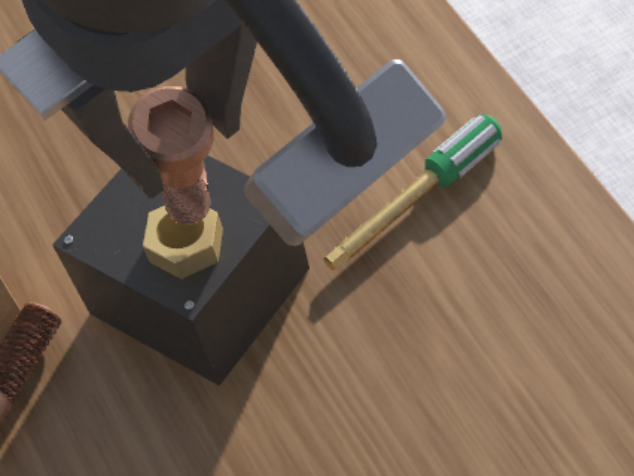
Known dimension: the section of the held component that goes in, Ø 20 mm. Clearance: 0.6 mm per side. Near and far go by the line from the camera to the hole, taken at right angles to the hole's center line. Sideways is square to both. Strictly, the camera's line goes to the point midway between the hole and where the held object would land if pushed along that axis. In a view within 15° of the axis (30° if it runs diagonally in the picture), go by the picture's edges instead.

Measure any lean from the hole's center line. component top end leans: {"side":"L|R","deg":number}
{"side":"R","deg":2.5}
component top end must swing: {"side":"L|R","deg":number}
{"side":"L","deg":2.5}
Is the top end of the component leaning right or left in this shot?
Right.
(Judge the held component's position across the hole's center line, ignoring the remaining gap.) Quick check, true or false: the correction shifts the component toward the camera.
True
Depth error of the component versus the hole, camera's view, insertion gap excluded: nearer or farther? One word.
farther
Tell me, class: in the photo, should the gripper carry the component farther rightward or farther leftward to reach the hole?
It should carry it farther leftward.
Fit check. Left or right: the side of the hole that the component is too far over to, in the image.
Right
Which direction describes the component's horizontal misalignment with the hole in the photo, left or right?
Right
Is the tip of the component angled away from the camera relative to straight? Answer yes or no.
yes
